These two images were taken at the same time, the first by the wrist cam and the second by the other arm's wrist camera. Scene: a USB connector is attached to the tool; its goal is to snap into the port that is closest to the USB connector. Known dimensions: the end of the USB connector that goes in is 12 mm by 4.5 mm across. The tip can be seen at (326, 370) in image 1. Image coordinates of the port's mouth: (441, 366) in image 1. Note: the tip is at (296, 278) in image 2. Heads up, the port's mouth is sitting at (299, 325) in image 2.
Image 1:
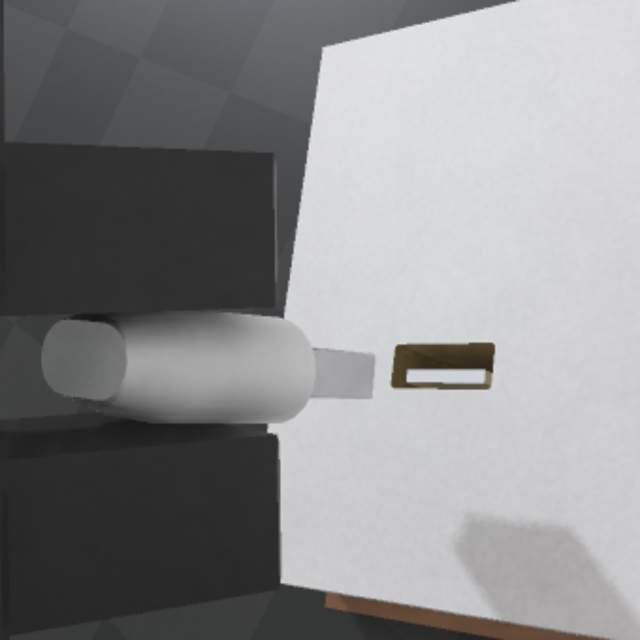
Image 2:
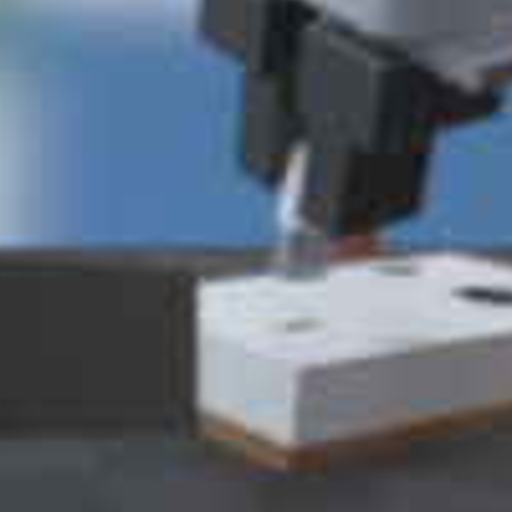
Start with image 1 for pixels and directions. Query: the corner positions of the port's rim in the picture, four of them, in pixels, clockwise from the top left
(395, 344), (495, 342), (491, 390), (390, 388)

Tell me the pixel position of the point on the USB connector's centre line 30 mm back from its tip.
(112, 360)

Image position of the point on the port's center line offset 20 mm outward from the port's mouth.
(322, 317)

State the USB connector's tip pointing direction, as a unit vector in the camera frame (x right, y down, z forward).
[0.71, 0.10, 0.70]

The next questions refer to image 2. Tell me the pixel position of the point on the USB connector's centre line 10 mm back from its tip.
(308, 235)

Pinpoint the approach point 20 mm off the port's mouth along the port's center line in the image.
(307, 237)

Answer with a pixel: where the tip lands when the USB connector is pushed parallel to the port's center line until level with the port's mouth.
(292, 331)

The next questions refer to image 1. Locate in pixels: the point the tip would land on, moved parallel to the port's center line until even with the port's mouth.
(395, 396)

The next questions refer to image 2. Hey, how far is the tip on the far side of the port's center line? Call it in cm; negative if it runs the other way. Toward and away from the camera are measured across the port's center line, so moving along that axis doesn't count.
-0.61

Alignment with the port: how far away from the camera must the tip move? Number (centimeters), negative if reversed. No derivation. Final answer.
0.61

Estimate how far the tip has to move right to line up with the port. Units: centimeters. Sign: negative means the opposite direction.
0.16

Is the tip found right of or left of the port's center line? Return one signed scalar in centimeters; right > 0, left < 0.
-0.16

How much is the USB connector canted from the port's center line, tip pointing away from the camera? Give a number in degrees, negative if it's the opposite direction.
7

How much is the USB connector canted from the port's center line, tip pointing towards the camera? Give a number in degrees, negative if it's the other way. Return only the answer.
-7

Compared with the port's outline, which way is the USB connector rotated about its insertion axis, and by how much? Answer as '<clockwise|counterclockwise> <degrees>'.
clockwise 5

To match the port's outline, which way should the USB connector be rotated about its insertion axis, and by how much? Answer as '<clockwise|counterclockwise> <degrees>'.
counterclockwise 5

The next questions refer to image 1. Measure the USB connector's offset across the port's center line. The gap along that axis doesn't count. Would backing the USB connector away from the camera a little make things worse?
Yes

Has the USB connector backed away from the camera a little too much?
Yes
